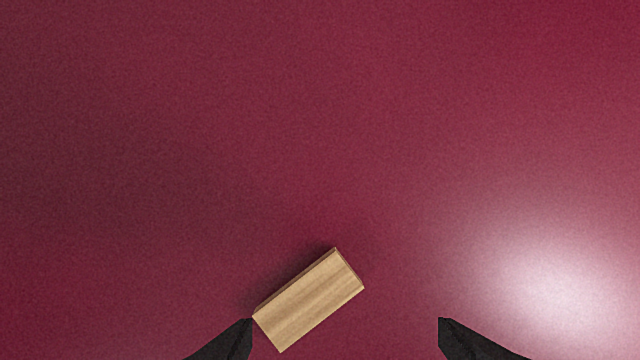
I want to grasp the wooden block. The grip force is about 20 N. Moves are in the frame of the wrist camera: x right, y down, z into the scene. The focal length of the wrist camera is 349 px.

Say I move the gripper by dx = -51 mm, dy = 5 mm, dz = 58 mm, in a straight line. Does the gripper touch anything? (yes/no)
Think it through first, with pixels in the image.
Path of the gripper's tip: (345, 331) to (252, 298)
Height above the table: 97 mm to 39 mm
Nothing is in the way.
Answer: no

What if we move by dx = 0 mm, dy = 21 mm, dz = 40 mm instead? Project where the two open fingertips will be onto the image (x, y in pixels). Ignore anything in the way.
(267, 339) and (413, 339)

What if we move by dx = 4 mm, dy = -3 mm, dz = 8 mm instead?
(265, 319) and (441, 318)

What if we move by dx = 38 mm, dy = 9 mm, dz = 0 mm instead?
(340, 353) and (525, 353)

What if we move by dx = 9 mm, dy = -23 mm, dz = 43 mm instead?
(284, 256) and (427, 255)

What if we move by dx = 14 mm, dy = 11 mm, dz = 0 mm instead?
(285, 357) and (470, 357)

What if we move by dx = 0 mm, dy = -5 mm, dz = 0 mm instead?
(252, 321) and (437, 320)
